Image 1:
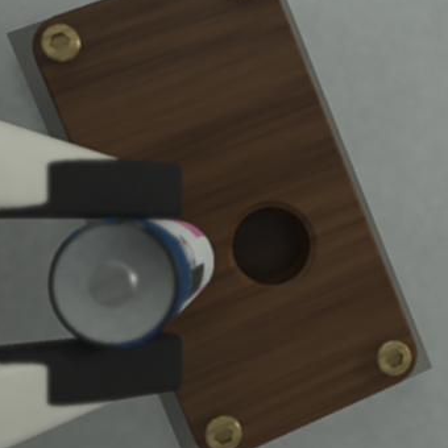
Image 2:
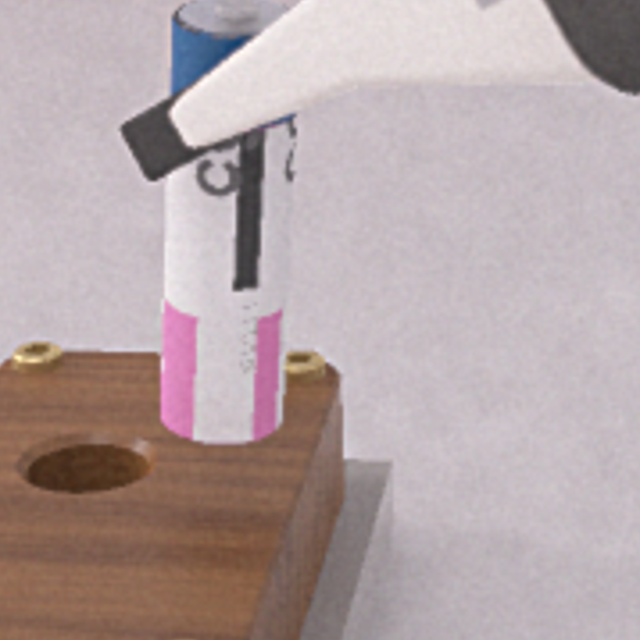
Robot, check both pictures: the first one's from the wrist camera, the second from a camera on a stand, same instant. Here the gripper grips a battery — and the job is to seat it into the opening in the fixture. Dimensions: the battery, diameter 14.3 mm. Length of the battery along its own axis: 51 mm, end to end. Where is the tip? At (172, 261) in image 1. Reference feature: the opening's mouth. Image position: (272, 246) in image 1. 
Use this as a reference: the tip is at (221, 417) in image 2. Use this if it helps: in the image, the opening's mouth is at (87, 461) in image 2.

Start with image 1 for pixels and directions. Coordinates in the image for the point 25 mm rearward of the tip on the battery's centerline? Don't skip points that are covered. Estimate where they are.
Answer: (149, 270)
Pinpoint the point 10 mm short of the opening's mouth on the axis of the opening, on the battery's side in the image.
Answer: (277, 247)
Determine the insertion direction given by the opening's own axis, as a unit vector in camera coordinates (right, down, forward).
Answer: [-0.16, 0.00, 0.99]
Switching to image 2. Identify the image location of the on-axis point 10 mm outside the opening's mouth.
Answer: (82, 386)
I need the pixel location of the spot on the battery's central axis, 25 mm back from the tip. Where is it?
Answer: (229, 222)
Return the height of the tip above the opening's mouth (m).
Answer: 0.0087
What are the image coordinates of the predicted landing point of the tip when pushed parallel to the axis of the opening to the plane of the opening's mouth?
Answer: (224, 484)
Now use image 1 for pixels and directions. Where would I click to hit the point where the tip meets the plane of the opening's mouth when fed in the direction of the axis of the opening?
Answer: (173, 259)
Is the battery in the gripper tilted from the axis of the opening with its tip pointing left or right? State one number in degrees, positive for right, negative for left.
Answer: 5
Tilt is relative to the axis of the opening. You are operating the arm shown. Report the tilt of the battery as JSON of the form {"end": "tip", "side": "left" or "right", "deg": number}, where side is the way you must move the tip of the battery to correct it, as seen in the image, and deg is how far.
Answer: {"end": "tip", "side": "left", "deg": 5}
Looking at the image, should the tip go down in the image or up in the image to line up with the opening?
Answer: Up
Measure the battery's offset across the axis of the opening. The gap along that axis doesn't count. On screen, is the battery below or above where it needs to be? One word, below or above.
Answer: below
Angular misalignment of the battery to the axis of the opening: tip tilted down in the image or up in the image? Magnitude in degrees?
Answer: 0°
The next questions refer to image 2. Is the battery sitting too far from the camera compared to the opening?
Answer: No
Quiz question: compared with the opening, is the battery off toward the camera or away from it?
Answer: Toward it
